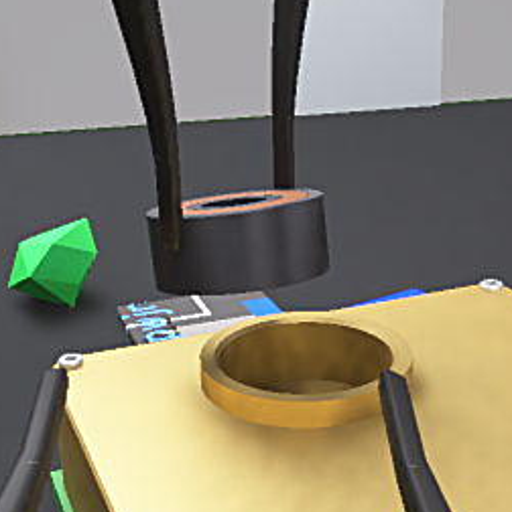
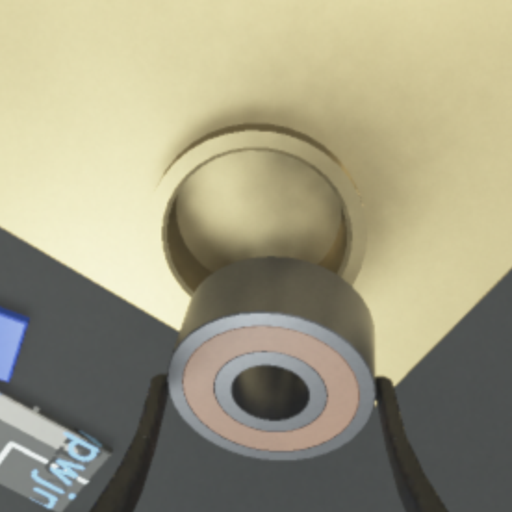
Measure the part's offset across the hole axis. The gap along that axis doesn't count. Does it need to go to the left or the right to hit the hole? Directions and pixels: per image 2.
left
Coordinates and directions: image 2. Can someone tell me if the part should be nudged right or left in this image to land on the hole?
It should be nudged left.
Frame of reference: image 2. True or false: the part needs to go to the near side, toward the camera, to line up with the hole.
True
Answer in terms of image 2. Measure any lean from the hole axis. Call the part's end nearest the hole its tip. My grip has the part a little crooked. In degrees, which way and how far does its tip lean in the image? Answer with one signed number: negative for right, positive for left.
-5°
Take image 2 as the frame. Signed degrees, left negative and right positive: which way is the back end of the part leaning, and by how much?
-5°
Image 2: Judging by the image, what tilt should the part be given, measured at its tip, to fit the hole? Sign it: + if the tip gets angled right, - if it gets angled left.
-5°
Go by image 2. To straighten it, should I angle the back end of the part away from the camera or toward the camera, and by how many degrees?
Toward the camera, 10 degrees
